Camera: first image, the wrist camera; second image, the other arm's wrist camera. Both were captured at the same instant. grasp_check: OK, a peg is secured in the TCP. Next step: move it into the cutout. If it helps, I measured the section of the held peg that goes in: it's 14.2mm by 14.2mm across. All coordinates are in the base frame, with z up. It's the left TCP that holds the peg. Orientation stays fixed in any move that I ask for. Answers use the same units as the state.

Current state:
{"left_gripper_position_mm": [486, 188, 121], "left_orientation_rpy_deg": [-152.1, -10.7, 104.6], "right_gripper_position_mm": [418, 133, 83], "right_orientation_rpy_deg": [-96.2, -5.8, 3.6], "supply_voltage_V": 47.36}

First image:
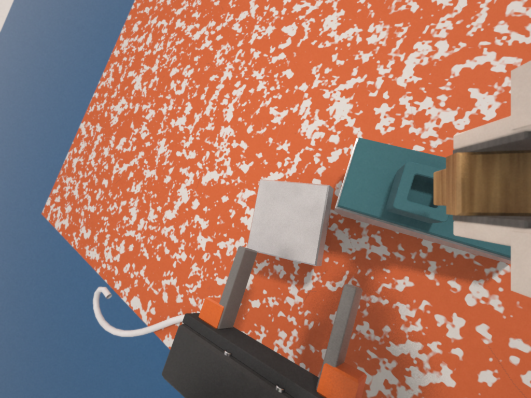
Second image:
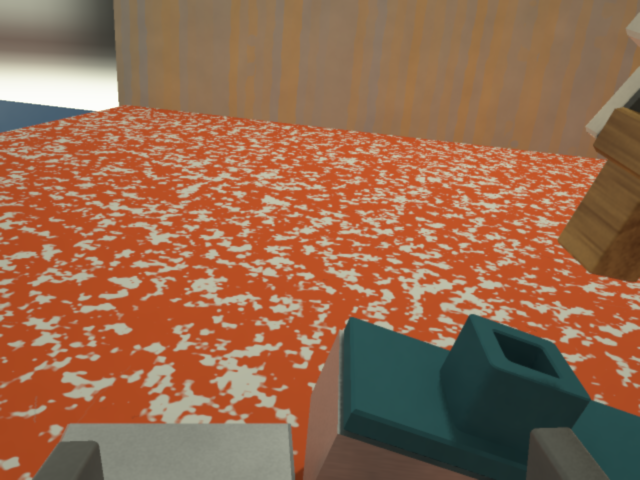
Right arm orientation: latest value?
[-96.2, -5.8, 3.6]
